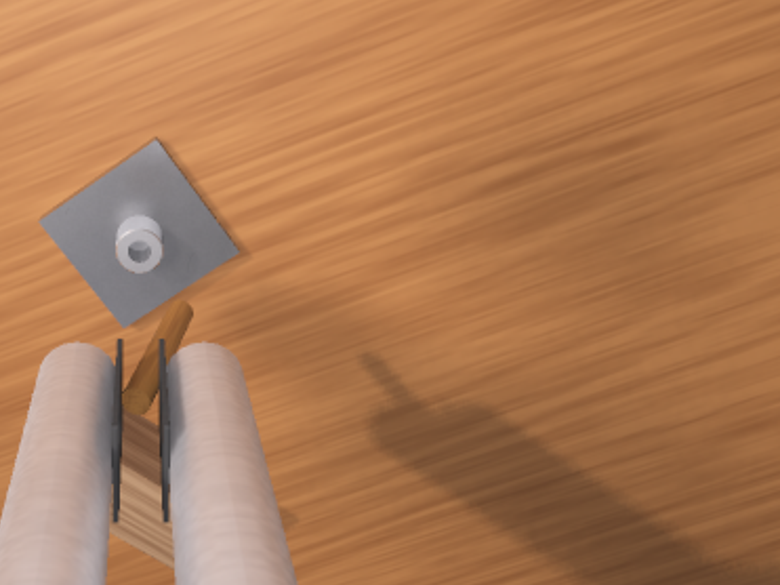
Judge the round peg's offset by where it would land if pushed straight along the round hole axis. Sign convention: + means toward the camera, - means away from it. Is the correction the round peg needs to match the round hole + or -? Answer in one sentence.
The correction is -.
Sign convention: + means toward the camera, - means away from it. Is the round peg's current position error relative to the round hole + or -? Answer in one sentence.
The error is +.
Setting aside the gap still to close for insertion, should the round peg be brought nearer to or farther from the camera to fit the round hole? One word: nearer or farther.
farther
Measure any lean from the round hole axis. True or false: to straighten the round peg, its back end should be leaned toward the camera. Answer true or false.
true
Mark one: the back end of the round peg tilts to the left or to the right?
left
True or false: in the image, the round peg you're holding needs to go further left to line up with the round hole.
True
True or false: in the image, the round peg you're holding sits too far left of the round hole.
False
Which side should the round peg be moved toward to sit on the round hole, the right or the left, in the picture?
left
